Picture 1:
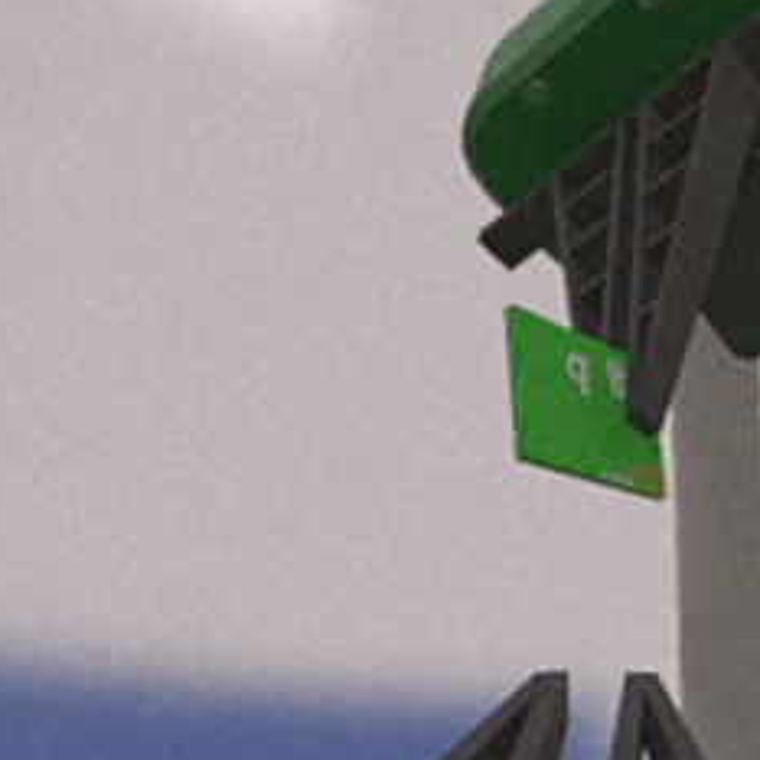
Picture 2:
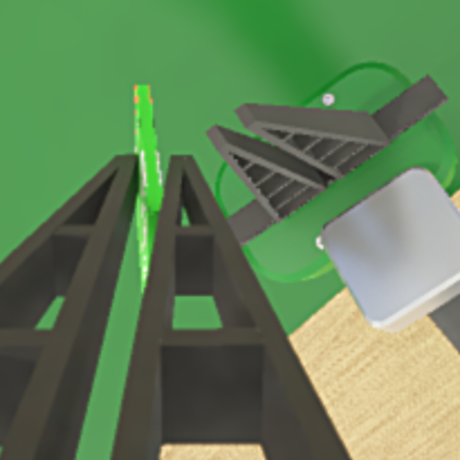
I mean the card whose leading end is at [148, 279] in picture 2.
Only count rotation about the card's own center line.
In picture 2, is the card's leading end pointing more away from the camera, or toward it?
Away
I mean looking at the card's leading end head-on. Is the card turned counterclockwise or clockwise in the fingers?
Clockwise
